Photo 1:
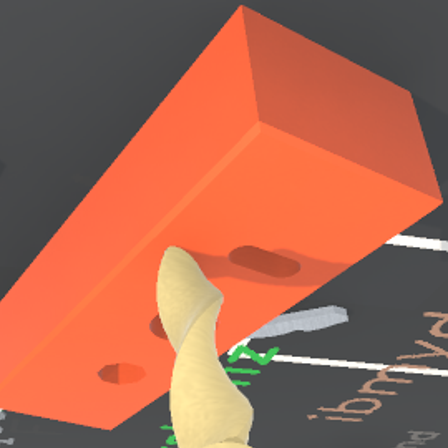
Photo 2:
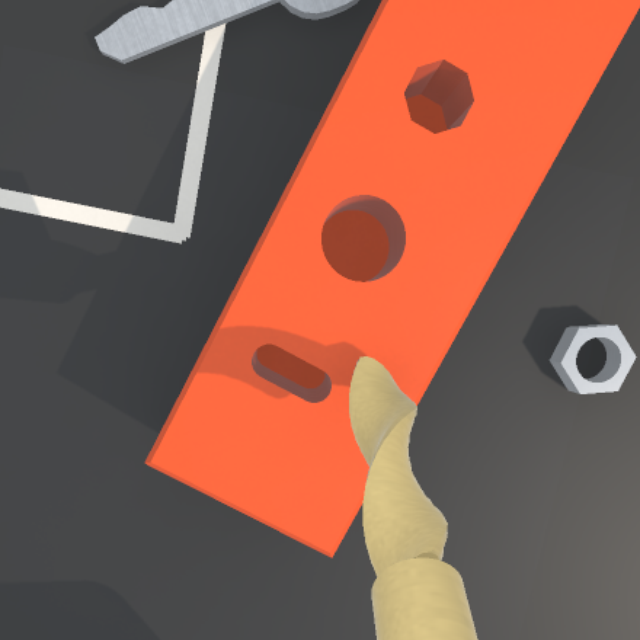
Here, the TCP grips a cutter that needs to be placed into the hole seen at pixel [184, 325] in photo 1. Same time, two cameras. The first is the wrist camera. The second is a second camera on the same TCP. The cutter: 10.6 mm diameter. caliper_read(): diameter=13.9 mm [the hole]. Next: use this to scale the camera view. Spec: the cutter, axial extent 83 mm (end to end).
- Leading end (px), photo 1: [184, 269]
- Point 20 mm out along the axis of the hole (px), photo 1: [190, 419]
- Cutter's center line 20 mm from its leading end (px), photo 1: [197, 339]
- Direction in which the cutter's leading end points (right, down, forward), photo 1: [-0.02, -0.56, 0.83]
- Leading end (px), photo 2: [377, 380]
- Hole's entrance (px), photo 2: [363, 238]
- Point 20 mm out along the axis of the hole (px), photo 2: [378, 227]
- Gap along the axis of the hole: 2.1 mm
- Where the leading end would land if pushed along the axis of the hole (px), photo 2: [375, 378]
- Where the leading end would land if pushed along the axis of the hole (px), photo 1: [183, 259]
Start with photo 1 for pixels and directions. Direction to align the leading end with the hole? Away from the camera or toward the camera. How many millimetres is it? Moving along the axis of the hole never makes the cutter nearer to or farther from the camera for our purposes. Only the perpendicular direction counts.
23.1 mm away
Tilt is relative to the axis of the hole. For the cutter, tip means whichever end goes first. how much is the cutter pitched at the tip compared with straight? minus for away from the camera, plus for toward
-25°
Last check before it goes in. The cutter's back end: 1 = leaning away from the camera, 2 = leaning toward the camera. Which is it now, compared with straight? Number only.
2
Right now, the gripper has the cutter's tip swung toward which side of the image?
Left
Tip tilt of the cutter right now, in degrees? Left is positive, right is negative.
+3°
